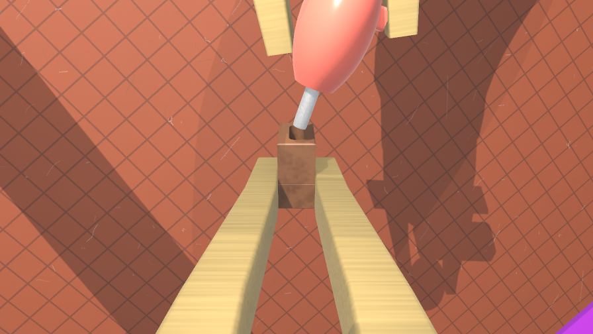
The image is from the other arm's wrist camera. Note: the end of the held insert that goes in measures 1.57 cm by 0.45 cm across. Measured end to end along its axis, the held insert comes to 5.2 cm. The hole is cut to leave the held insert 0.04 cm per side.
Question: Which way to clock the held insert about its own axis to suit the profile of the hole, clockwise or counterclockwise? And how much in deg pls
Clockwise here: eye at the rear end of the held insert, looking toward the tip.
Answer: 4° counterclockwise
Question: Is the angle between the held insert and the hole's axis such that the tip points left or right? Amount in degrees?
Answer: 19° left
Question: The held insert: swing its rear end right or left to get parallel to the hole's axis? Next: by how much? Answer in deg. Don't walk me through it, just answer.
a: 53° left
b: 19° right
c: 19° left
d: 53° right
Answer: c
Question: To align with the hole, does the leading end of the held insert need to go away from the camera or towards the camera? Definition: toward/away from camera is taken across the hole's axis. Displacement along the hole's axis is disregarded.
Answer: Away
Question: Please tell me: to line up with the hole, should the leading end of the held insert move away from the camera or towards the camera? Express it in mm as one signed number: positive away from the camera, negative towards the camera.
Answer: 4.5
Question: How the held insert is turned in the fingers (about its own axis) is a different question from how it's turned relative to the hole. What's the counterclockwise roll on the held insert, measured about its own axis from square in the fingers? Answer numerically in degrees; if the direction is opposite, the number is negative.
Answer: 3
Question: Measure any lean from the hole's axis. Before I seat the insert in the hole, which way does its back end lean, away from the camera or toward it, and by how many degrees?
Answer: Away from the camera, by 4 degrees.
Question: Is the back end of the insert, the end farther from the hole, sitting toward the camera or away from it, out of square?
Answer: Away from it
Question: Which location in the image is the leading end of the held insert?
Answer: (300, 123)
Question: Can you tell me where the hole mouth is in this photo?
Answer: (296, 132)
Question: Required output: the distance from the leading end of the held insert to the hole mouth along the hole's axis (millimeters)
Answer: 4.6
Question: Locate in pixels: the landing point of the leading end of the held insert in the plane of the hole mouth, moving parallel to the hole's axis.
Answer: (300, 136)
